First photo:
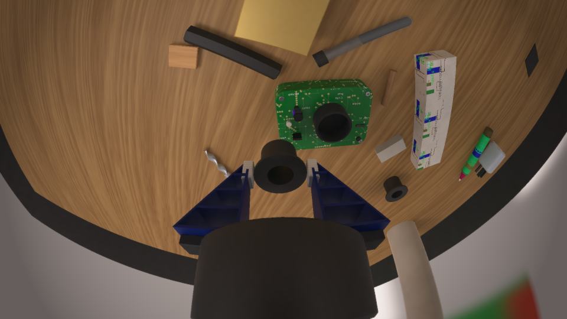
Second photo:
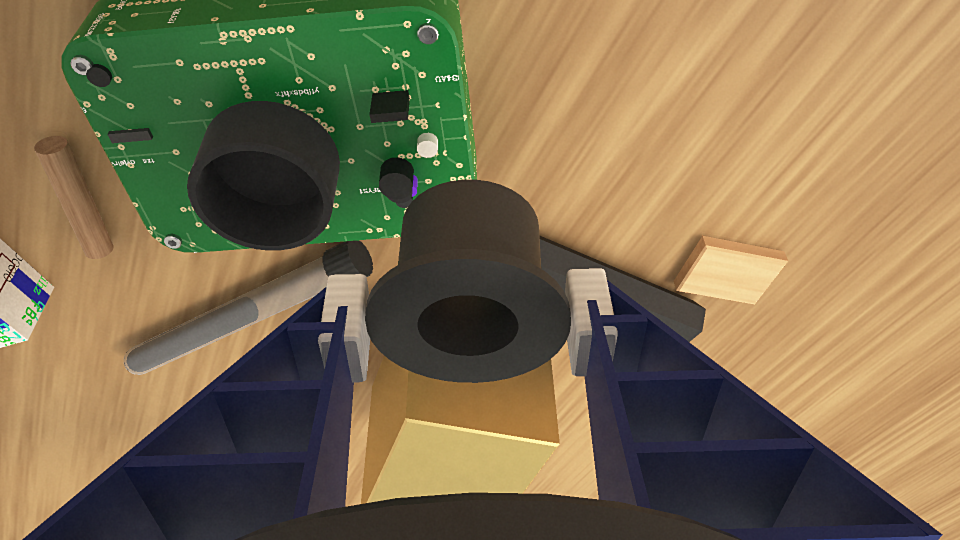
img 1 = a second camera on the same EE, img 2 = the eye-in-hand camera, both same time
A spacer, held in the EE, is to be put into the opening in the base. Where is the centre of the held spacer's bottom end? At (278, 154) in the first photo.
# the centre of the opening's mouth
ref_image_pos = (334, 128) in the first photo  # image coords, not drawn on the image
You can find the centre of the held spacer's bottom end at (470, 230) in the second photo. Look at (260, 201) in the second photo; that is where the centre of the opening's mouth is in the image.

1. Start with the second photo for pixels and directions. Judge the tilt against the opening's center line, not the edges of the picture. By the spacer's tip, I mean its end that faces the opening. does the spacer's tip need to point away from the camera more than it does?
yes

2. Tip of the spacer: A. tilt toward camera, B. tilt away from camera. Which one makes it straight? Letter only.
B

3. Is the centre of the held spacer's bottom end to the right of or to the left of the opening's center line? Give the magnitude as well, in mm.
Right, 40.6 mm

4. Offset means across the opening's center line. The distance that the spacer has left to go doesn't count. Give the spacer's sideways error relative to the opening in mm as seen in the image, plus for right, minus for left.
+40.6 mm

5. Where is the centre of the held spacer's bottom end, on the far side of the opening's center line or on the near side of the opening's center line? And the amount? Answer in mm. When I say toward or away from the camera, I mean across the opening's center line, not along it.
Near side, 17.6 mm

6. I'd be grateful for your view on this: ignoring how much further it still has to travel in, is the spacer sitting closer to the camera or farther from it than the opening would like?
closer

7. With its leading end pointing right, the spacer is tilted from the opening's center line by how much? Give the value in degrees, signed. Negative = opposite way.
+1

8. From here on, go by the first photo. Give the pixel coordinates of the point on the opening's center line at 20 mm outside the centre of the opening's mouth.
(340, 144)

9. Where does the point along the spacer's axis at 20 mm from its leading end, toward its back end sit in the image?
(280, 173)

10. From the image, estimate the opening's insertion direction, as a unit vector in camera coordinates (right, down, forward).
[-0.04, -0.68, 0.73]

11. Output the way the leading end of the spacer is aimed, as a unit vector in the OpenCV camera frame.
[-0.07, -0.63, 0.77]

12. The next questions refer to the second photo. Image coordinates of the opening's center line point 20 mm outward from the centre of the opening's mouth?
(241, 270)

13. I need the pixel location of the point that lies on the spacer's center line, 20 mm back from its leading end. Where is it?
(468, 317)

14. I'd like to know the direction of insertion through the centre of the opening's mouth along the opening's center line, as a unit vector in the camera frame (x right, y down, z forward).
[-0.02, -0.72, 0.70]

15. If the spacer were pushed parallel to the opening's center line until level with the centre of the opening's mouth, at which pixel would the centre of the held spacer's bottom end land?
(469, 165)

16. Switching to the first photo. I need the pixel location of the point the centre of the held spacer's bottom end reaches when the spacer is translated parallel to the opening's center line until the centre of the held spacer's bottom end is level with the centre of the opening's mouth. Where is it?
(278, 138)

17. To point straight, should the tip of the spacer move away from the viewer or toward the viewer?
toward

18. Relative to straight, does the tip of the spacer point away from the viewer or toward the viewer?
away
